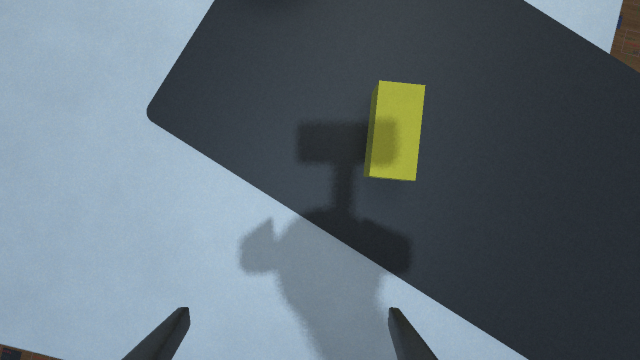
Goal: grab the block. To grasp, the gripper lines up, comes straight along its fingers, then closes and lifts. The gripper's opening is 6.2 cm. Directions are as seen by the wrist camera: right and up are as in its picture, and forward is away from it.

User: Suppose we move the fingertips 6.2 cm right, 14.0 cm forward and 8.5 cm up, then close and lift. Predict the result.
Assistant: It's held firmly, and lifts cleanly.

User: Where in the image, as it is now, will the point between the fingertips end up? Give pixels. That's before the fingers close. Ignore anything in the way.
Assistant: (391, 122)
